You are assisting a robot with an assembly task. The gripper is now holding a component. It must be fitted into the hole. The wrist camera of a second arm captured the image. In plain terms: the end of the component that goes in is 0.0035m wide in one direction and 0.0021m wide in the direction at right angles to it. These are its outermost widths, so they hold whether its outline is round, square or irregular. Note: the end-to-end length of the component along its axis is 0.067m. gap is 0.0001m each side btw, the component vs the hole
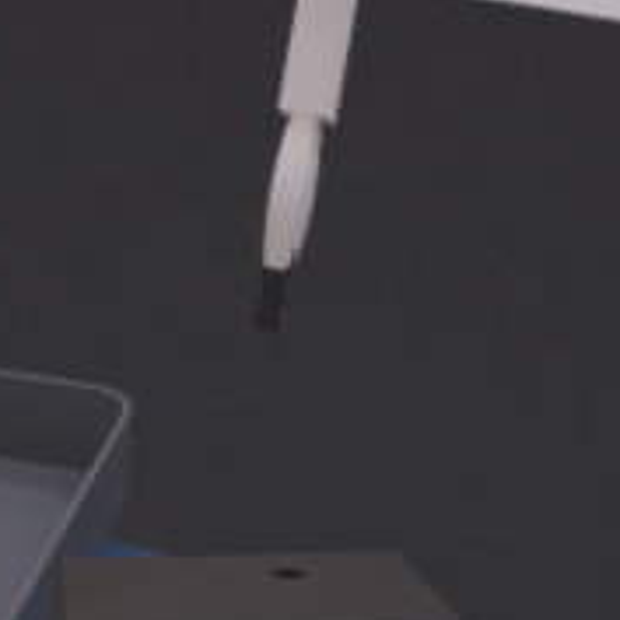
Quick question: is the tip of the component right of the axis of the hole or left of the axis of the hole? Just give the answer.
Left
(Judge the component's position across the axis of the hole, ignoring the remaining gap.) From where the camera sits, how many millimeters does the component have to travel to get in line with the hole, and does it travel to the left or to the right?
1.8 mm, to the right
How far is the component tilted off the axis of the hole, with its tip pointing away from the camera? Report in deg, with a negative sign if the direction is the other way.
-3
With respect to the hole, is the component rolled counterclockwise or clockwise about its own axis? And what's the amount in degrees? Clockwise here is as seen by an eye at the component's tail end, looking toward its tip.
Can't tell exactly from this view: somewhere between 40° clockwise and 4° clockwise. A closer look or another angle would help.
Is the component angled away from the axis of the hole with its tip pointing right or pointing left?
Left
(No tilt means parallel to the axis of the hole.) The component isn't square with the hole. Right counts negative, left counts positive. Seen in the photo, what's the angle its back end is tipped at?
-11°
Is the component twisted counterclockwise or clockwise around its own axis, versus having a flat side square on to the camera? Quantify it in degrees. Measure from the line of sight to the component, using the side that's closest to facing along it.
Unclear from this view: probably between 14° clockwise and 23° counterclockwise. A closer look or another angle would help.
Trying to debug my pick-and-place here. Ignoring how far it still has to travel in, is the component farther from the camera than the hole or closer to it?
Farther
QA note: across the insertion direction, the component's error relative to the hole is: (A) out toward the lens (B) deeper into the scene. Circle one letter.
B
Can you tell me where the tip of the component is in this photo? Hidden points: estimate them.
[267, 328]
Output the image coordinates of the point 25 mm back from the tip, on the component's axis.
[325, 15]
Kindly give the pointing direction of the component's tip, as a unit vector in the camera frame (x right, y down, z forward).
[-0.18, 0.98, 0.02]
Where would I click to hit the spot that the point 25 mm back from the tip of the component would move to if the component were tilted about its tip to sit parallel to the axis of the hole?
[264, 8]
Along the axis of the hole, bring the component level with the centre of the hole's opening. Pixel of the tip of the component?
[266, 557]
